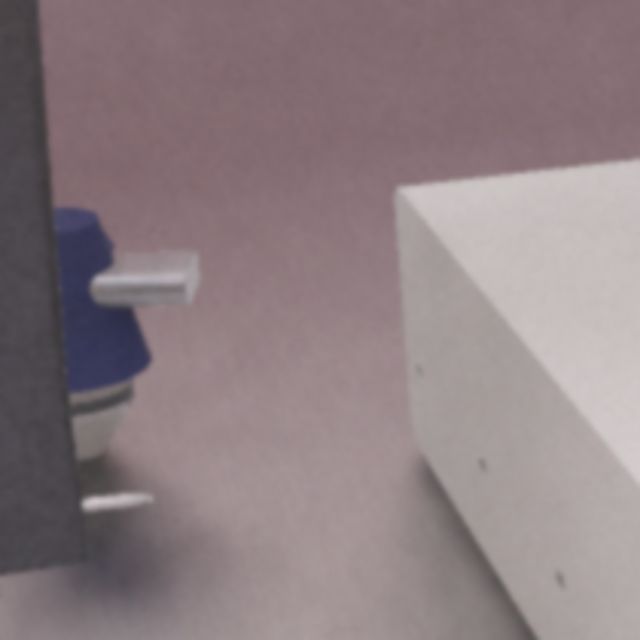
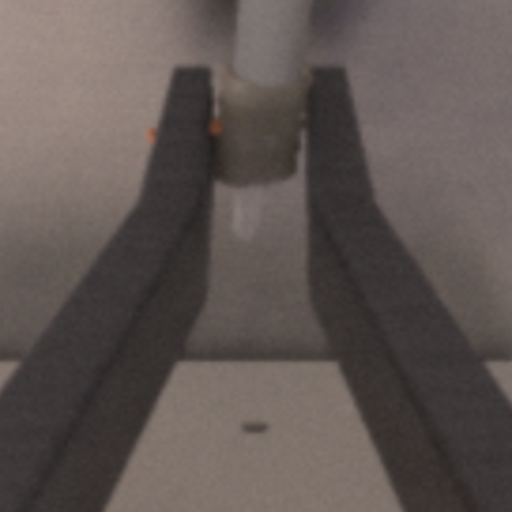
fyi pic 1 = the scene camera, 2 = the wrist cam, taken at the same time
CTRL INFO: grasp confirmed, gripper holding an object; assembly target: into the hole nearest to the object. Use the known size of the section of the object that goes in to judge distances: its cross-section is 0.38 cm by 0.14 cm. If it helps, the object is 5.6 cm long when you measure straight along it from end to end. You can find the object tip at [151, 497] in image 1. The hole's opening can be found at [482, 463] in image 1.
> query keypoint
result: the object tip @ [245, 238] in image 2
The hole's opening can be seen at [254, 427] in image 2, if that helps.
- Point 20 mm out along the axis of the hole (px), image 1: [317, 488]
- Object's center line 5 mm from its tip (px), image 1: [106, 502]
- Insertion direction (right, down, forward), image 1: [0.95, -0.15, 0.29]
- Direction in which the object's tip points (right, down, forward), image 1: [0.98, -0.11, 0.19]
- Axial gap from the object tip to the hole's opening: 39.1 mm
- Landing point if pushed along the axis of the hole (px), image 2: [250, 439]
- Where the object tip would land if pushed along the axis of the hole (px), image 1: [482, 448]
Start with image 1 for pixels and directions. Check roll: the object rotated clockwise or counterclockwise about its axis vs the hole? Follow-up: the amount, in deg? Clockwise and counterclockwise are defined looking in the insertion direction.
Hard to tell from this view: probably between 6° counterclockwise and 41° counterclockwise. A closer look or another angle would help.
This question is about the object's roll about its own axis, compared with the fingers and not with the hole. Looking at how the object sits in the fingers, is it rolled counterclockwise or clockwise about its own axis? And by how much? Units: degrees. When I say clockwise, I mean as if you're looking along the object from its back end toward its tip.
Can't tell exactly from this view: somewhere between 10° clockwise and 25° counterclockwise. A closer look or another angle would help.
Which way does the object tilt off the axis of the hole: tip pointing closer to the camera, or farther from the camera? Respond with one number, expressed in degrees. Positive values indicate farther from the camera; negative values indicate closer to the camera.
-6
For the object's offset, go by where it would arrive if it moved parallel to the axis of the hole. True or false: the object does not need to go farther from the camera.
False
